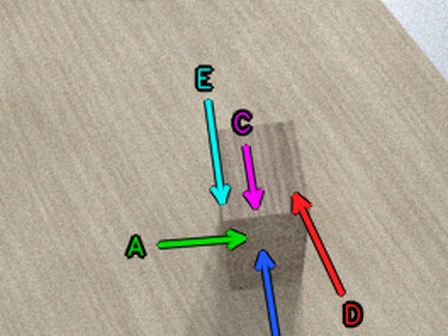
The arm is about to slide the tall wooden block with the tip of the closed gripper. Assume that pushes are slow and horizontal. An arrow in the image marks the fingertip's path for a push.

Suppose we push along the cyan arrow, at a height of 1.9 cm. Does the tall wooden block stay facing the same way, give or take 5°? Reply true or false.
false
